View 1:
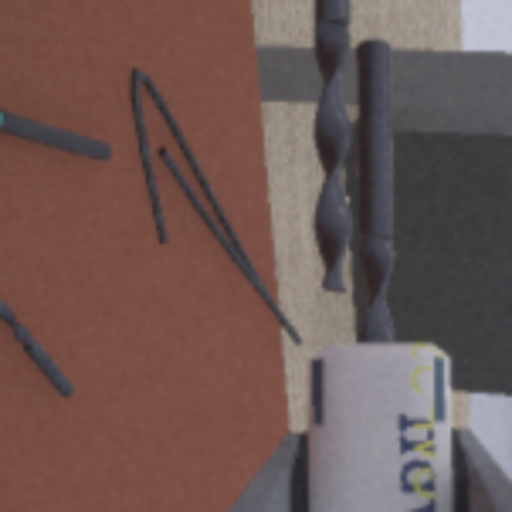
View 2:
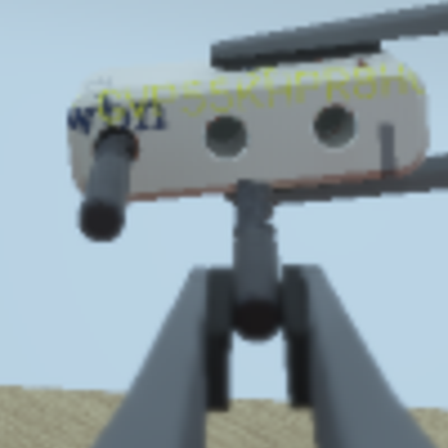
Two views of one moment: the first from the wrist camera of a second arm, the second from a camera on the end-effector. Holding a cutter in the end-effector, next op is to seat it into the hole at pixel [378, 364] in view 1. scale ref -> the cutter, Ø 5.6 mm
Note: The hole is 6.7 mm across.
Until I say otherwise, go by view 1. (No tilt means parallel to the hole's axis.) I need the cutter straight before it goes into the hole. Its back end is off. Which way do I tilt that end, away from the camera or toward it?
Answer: Toward the camera.

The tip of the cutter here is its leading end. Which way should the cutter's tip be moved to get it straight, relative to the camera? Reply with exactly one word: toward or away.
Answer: away

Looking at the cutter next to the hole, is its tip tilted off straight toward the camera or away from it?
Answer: Its tip is tilted off toward the camera.

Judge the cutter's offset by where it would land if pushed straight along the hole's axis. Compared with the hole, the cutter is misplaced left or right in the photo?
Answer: Left

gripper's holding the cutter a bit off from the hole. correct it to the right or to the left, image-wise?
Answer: to the right

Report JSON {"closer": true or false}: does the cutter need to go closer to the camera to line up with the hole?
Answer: {"closer": false}

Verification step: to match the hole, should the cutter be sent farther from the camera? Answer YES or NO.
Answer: YES
